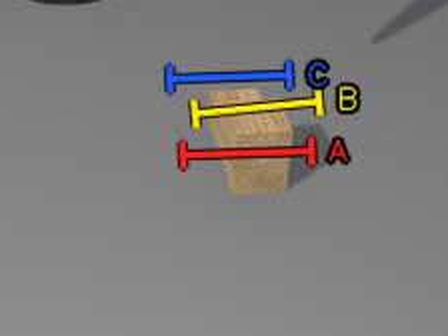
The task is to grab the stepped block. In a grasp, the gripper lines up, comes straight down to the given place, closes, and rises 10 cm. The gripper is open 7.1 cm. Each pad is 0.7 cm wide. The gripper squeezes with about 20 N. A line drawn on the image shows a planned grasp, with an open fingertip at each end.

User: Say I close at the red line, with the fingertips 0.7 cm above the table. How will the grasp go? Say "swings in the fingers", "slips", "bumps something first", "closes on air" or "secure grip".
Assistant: secure grip
